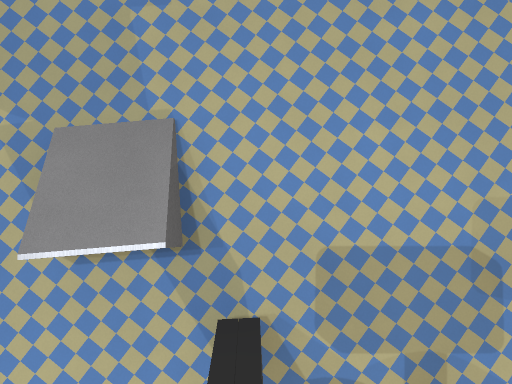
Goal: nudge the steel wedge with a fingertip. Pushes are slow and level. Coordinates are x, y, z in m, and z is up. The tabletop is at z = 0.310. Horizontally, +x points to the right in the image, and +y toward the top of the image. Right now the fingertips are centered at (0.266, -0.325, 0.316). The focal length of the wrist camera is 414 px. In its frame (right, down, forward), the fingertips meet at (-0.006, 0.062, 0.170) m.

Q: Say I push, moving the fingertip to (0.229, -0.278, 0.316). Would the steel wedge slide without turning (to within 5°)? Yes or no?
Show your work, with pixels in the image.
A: The push goes from (240, 342) to (153, 228).
In the image, it goes mostly up.
The center of mass is at (110, 202). Projected to the push's height, it's at (115, 203).
The push's line passes right of the center of mass.
Pushing up, right of the center of mass, turns it counterclockwise.
Answer: No
